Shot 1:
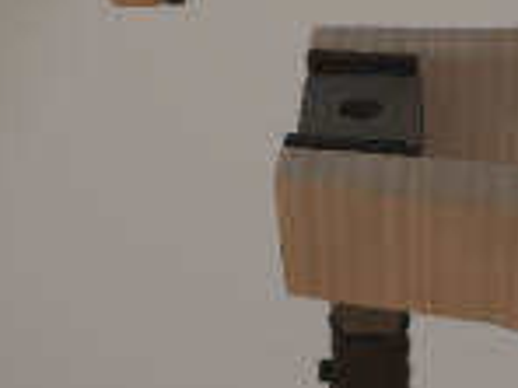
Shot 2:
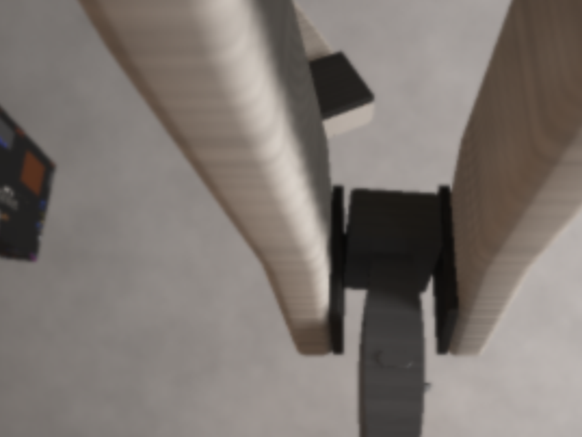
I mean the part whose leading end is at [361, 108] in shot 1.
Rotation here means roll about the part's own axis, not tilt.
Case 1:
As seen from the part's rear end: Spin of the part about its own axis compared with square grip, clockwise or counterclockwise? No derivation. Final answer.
Clockwise
